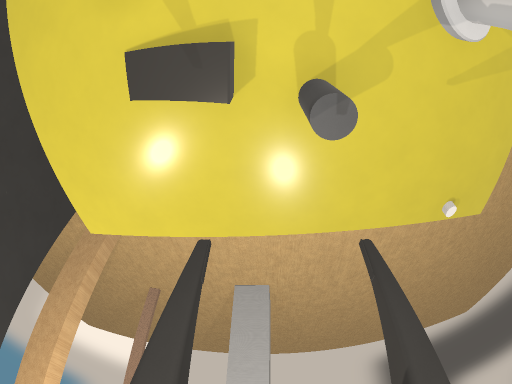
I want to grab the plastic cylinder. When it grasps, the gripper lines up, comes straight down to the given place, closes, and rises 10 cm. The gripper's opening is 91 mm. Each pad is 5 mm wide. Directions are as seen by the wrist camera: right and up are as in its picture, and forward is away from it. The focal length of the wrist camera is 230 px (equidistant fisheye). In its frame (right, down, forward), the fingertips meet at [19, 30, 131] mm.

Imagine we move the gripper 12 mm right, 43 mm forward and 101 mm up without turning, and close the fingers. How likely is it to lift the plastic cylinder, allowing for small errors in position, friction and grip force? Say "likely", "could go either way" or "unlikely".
could go either way

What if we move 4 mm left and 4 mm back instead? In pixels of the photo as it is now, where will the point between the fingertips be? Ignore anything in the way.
[282, 244]

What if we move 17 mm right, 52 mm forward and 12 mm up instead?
[299, 214]

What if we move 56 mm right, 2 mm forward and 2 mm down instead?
[371, 241]

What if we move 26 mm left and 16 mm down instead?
[244, 269]
